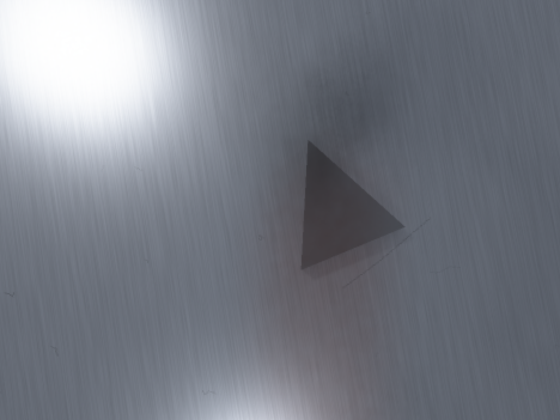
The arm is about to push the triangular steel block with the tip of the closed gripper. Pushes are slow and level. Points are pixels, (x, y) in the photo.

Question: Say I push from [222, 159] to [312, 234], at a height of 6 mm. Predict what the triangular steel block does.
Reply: It slides, and turns counterclockwise by about 20° (seen from above).
